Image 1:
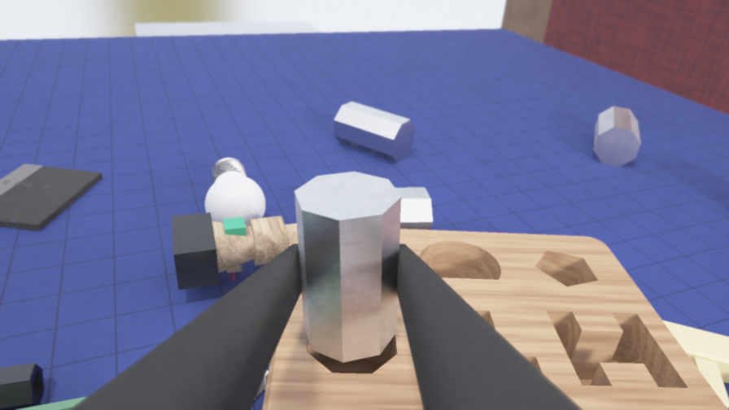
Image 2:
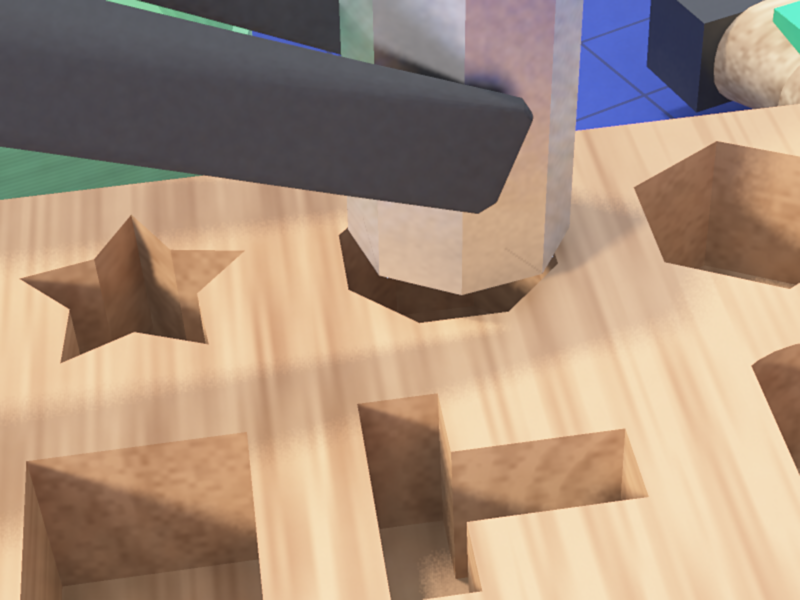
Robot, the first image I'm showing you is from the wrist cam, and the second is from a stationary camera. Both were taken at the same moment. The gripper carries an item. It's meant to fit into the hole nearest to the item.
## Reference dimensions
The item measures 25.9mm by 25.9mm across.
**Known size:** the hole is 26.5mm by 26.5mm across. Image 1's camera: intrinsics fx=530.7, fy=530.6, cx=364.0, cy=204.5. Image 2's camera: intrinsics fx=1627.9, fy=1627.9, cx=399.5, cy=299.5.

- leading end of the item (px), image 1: (349, 328)
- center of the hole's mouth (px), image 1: (351, 338)
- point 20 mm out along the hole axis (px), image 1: (355, 286)
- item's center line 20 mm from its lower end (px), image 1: (348, 273)
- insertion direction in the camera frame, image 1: [-0.07, 0.86, 0.50]
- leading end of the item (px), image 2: (458, 228)
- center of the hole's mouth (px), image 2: (446, 249)
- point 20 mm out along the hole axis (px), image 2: (442, 119)
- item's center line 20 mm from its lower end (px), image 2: (460, 90)
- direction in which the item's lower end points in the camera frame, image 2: [0.01, 0.80, 0.61]
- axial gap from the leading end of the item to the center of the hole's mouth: 3 mm
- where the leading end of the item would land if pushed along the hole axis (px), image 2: (459, 243)
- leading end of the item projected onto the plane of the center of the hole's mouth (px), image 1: (349, 334)

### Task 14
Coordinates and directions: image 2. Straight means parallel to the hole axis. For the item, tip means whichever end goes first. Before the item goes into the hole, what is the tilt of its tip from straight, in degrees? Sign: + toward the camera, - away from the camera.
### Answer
+4°

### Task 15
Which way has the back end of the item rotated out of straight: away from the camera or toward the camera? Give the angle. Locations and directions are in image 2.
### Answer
Away from the camera, 4°

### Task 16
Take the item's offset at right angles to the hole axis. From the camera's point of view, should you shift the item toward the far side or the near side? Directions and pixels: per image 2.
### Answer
The near side

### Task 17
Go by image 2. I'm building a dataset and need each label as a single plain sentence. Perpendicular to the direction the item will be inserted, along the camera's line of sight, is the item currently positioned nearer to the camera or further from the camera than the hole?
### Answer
It is positioned further from the camera.

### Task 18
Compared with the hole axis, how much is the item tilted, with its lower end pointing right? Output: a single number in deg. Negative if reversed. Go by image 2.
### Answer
-2

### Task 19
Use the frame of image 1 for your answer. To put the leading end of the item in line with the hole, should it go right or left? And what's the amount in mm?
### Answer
1 mm right

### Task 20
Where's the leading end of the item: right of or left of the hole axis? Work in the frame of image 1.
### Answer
left
